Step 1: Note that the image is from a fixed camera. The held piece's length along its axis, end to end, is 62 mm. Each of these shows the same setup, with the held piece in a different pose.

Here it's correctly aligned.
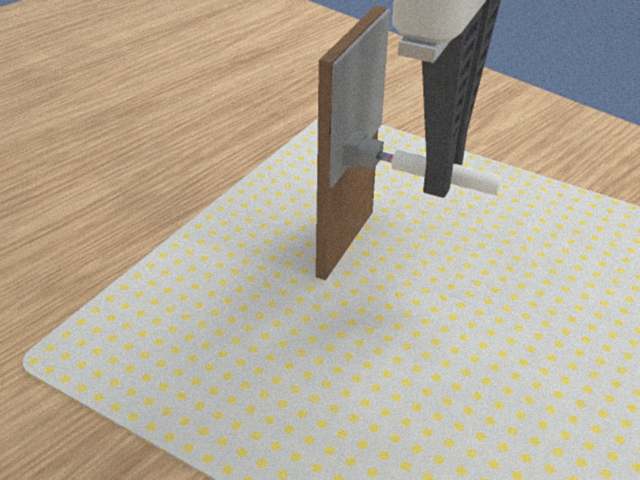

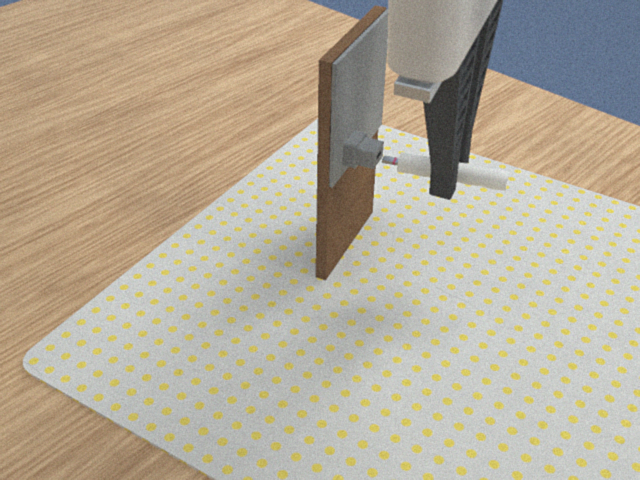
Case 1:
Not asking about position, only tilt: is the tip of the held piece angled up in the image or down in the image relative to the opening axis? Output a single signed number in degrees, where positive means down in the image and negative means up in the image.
4.1
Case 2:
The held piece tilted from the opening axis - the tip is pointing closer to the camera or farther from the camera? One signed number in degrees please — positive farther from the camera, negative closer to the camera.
-5.8
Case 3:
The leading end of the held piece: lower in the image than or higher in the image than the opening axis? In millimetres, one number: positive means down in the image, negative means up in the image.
1
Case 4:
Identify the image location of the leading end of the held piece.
(382, 159)

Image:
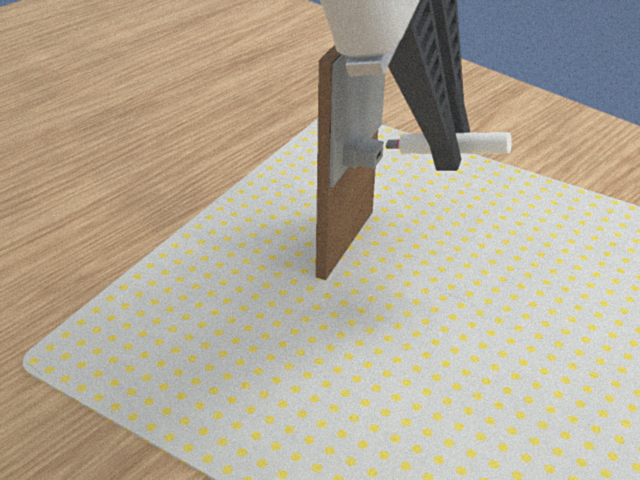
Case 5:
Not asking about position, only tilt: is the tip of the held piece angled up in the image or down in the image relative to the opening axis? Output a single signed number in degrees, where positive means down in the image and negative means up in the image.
13.3
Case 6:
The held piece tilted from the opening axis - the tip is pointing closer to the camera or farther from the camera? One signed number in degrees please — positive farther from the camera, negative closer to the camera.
6.5
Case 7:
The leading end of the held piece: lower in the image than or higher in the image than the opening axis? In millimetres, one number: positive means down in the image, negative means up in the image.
-6
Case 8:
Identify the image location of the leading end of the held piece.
(386, 144)

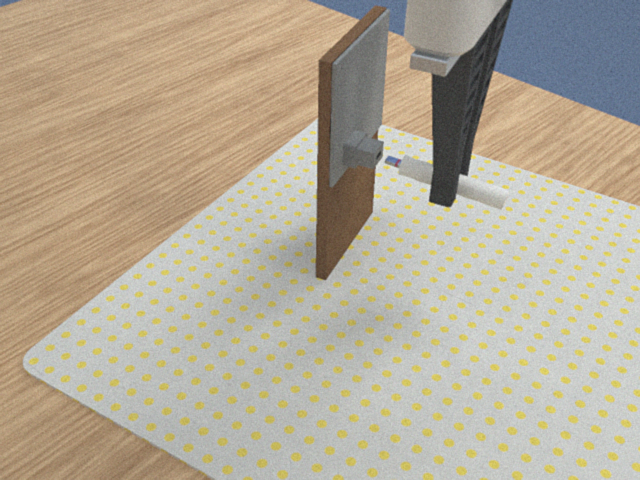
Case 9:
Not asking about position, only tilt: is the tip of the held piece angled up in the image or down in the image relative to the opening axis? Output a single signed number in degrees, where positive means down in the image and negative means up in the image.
-4.7
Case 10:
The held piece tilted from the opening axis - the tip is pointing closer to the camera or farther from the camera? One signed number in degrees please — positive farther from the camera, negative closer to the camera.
-3.0
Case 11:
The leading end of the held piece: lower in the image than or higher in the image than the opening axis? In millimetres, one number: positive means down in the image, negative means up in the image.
1
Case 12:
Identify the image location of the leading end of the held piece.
(386, 159)

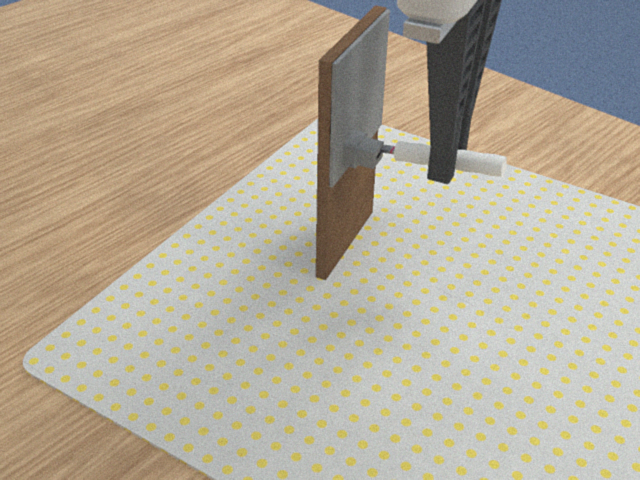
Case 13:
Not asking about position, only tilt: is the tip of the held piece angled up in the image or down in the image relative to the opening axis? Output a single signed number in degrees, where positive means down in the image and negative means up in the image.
5.0
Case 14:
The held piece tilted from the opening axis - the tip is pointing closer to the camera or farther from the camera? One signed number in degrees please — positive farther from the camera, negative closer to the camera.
4.2
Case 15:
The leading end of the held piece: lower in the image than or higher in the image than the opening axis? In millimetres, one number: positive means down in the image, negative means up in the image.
-4
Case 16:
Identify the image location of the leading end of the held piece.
(381, 148)

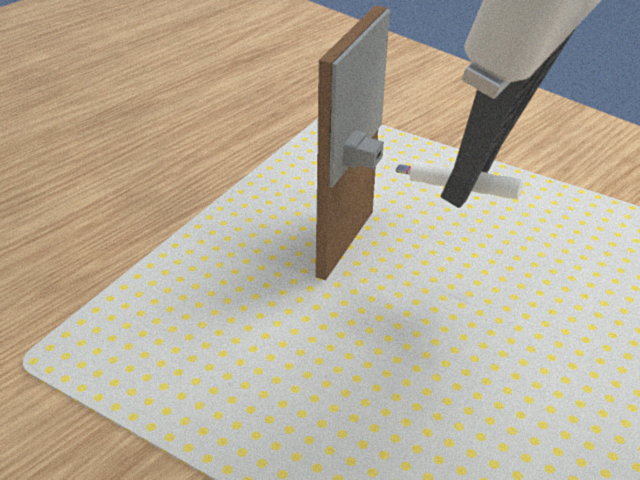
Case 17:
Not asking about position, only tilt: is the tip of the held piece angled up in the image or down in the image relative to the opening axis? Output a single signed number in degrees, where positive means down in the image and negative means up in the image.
4.2
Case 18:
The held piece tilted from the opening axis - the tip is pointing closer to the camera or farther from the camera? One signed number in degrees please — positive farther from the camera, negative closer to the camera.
4.3
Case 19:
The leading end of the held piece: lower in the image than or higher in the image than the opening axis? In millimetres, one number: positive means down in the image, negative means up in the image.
4
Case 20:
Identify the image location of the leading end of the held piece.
(397, 168)

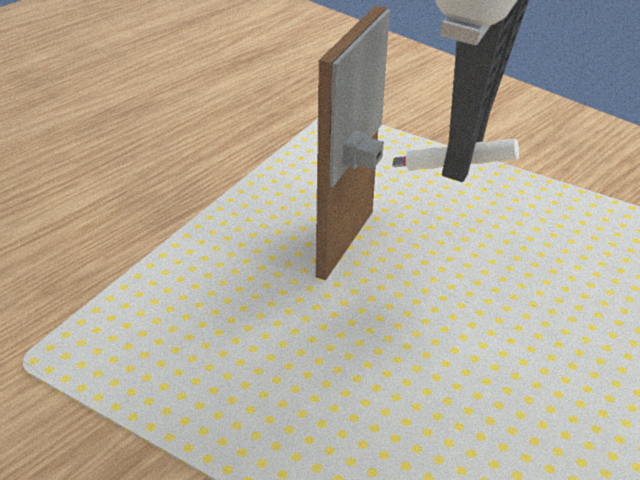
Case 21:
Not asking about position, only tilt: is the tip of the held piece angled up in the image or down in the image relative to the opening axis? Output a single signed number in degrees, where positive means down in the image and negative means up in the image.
19.1
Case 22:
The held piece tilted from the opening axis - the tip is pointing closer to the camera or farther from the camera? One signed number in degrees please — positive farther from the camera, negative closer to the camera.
7.1
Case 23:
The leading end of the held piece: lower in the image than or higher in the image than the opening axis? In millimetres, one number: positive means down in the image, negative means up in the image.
2
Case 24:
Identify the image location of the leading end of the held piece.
(393, 162)

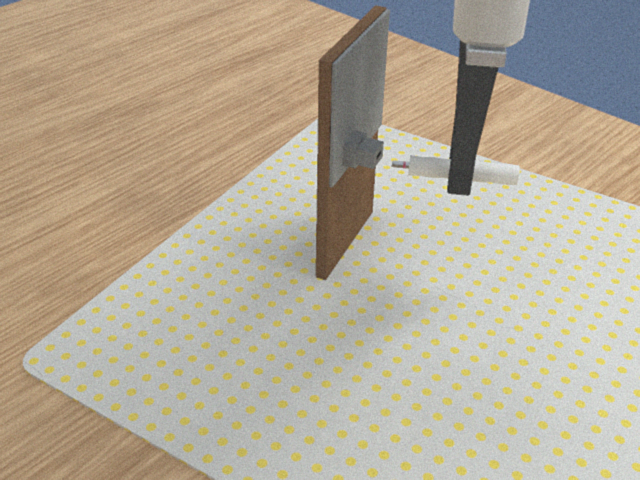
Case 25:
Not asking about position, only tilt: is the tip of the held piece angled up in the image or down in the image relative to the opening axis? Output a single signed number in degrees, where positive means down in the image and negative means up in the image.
9.0
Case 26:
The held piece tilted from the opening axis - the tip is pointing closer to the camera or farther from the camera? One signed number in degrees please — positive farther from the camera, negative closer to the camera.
-13.0
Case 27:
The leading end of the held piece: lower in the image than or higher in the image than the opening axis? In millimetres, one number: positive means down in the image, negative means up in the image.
2
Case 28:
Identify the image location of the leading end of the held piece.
(392, 163)
